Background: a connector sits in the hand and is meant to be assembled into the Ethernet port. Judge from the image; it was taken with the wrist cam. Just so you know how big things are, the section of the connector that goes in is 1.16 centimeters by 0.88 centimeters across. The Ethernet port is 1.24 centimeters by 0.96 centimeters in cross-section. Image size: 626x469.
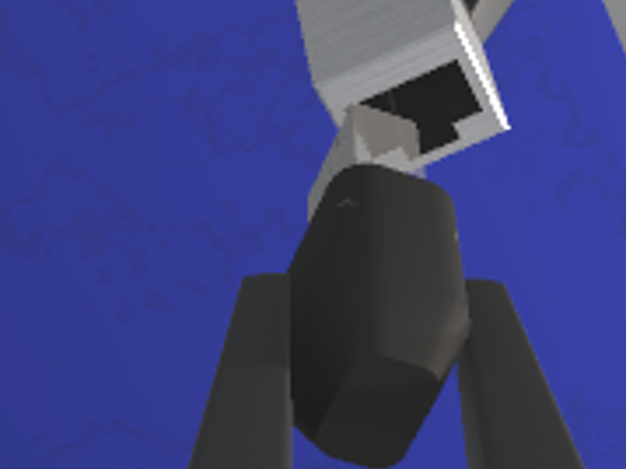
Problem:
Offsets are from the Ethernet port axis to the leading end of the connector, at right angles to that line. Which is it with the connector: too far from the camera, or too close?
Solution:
Too close to the camera, 2.3 mm.
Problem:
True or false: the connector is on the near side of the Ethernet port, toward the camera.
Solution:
True
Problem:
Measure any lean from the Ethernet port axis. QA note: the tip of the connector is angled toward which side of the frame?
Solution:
Right
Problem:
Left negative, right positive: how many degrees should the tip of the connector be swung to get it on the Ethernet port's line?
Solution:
-4.8°
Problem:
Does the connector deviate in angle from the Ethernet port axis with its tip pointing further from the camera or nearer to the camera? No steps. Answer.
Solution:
Further
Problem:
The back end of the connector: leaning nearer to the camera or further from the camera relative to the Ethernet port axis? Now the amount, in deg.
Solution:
Nearer, 7.2°
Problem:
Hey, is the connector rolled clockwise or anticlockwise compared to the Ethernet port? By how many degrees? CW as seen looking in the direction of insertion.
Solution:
Anticlockwise, 43.7°
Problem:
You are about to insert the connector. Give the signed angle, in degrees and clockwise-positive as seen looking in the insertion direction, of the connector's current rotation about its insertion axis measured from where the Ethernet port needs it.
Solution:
-43.7°
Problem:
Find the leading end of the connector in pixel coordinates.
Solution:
(361, 158)
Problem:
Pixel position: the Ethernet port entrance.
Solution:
(413, 109)
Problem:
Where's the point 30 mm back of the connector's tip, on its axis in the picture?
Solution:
(373, 350)
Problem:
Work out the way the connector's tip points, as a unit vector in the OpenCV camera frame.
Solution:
[0.00, -0.60, 0.80]
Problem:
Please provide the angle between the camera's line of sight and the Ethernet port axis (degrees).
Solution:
37.9°
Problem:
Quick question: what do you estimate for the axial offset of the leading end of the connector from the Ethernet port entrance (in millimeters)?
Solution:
8.3 mm
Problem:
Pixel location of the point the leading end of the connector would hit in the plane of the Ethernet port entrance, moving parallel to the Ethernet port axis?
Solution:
(349, 108)
